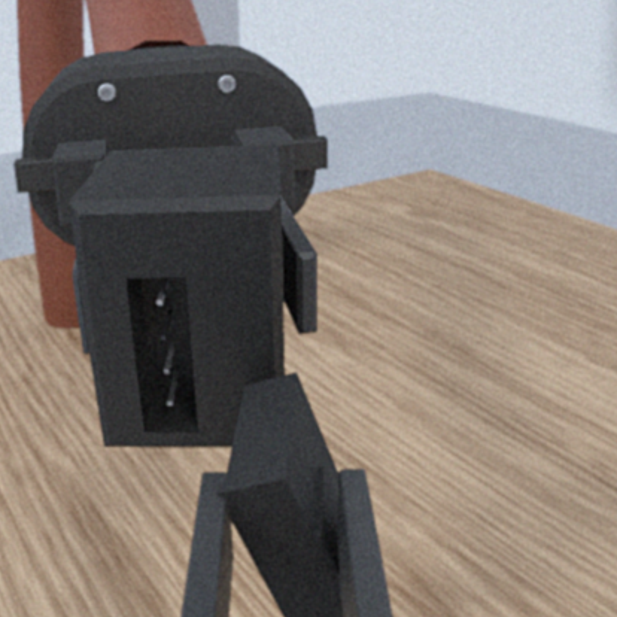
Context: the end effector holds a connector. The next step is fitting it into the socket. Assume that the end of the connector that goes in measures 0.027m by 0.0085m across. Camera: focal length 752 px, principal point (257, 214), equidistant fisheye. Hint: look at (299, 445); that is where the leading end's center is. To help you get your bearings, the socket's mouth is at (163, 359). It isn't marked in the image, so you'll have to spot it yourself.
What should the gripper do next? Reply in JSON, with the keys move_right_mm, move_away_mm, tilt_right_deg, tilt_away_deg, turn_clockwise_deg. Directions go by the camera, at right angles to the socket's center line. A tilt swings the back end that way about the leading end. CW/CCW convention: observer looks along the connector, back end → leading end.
{"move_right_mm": -22.4, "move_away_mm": -13.5, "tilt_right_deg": 5, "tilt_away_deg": -1, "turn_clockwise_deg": 19}
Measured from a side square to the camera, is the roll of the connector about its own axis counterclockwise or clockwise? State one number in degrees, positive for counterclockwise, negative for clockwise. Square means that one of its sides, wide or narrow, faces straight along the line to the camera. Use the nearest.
23
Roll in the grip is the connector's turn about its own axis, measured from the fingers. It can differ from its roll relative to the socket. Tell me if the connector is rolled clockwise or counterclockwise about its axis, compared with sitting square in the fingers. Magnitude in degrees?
Counterclockwise, 19°
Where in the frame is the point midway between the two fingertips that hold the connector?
(284, 512)
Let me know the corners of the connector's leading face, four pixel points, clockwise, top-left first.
(244, 384), (296, 370), (349, 499), (302, 510)
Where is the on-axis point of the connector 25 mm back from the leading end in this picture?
(290, 553)
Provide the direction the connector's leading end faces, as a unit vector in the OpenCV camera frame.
[0.10, -0.32, 0.94]
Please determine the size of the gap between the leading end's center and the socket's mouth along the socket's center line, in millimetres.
1 mm
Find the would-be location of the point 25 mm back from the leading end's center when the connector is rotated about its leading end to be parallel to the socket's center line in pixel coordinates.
(305, 553)
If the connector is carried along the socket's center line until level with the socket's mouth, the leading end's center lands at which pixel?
(299, 442)
